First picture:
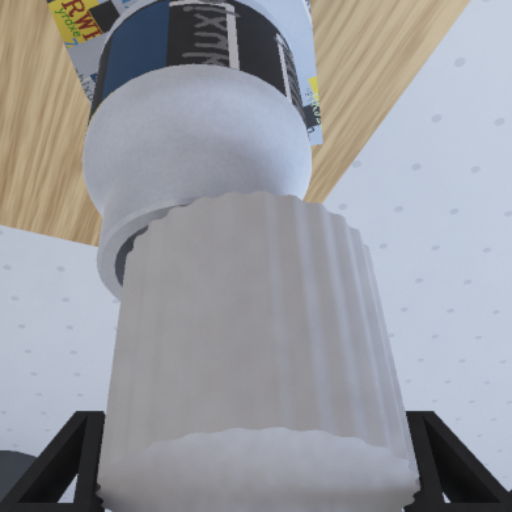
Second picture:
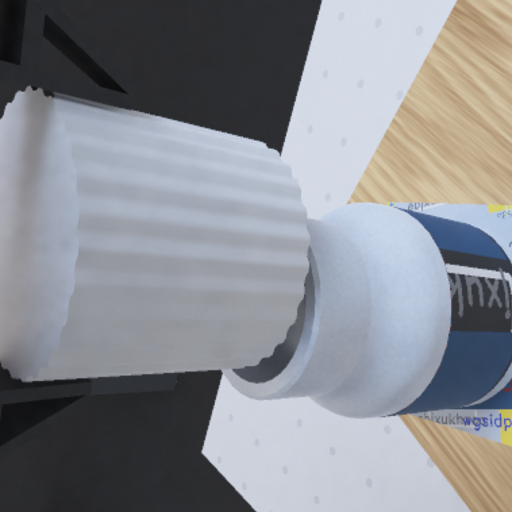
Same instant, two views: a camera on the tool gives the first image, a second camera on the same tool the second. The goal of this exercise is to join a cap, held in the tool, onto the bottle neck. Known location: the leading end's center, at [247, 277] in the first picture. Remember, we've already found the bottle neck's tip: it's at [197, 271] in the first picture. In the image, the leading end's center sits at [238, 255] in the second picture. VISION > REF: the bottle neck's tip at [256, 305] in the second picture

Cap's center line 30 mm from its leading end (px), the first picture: [256, 485]
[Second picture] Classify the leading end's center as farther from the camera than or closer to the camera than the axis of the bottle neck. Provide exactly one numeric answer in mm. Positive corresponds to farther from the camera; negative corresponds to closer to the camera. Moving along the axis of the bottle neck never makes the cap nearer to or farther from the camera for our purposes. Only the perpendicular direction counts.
0.9
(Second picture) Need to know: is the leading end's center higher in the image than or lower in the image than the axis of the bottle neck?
Higher
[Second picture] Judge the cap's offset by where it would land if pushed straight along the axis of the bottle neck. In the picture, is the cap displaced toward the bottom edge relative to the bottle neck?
No
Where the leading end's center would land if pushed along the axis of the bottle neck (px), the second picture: [256, 257]
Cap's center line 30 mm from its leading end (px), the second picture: [32, 236]
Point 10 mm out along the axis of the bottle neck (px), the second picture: [201, 302]
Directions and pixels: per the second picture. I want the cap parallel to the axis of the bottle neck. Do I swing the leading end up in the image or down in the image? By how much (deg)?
Down, 1°
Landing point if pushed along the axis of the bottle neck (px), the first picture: [246, 259]
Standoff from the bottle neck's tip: 3.6 mm
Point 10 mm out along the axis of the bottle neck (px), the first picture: [197, 325]
